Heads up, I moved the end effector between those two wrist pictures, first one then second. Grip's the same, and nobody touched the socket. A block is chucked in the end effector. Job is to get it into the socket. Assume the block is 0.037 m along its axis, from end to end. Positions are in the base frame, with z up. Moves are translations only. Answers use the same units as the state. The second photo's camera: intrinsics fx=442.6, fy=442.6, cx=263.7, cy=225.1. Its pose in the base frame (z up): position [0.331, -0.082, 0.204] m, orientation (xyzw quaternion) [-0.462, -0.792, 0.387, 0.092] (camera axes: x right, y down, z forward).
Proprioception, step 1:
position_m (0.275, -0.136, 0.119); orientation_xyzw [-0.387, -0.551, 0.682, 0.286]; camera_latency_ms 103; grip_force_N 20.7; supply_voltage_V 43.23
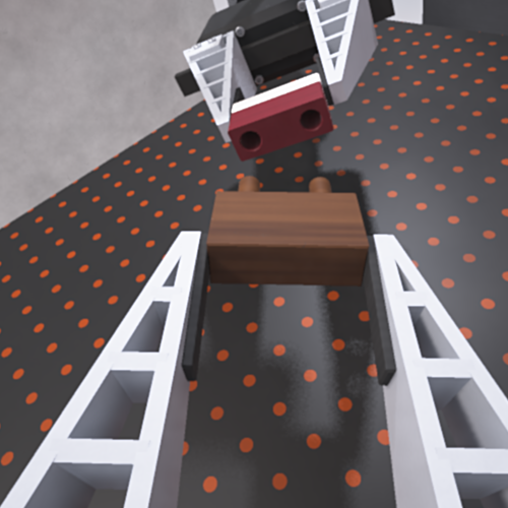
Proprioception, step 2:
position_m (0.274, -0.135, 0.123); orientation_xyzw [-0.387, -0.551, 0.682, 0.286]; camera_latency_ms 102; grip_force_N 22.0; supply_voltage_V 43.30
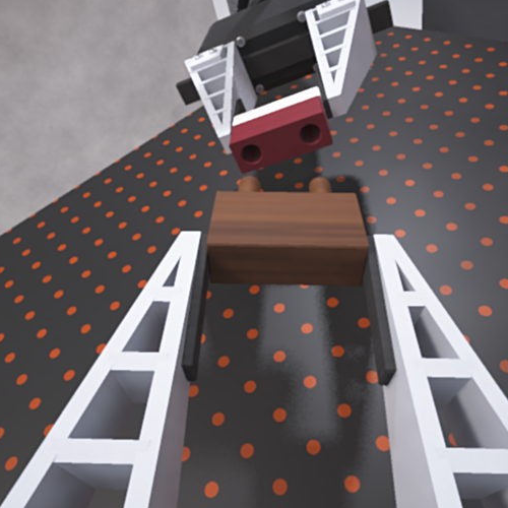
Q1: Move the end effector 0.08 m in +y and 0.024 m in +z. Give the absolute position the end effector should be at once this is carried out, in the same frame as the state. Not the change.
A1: (0.274, -0.055, 0.147)
